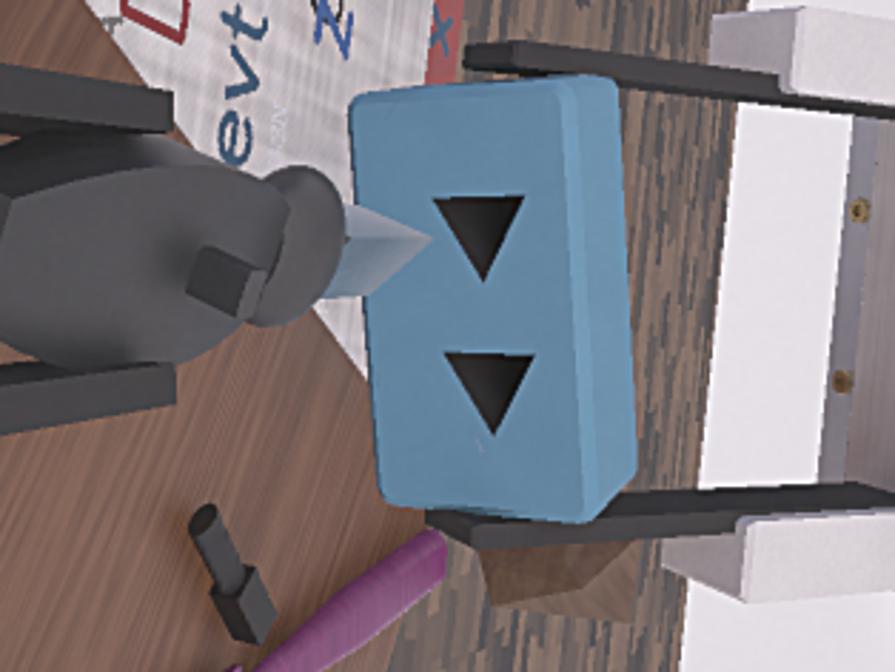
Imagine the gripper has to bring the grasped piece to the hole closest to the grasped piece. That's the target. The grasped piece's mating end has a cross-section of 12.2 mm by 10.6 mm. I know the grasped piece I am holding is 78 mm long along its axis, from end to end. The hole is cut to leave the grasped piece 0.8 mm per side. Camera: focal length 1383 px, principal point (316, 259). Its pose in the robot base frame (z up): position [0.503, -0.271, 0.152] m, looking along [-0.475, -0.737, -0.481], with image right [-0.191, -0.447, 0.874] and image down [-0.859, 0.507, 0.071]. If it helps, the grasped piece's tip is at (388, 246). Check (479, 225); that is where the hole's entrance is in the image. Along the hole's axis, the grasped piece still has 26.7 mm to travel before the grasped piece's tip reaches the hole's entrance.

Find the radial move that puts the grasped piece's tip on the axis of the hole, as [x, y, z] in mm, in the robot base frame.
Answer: [-0.9, 0.4, 1.8]
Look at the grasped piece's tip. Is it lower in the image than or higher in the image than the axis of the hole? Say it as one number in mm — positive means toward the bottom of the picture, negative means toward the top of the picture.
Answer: -2
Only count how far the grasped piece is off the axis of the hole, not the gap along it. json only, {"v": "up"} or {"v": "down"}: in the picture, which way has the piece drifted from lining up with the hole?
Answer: {"v": "up"}
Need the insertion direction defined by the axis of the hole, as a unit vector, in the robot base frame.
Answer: [-0.36, -0.93, 0.00]
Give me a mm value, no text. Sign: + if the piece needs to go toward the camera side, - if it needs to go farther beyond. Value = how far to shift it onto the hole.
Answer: 1
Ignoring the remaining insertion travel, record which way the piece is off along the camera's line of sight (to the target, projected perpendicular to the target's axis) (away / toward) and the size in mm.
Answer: Away, 1 mm
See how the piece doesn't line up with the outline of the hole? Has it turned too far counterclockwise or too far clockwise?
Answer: clockwise
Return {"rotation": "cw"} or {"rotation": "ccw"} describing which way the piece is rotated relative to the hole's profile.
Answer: {"rotation": "cw"}
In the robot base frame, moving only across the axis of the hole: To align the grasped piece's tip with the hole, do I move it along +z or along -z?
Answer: +z
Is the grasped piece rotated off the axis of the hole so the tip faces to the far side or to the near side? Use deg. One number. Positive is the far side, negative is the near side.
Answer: 3
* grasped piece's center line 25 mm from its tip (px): (292, 247)
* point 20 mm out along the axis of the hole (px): (422, 246)
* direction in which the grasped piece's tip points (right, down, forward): [0.49, -0.01, 0.87]
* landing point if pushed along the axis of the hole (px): (468, 218)
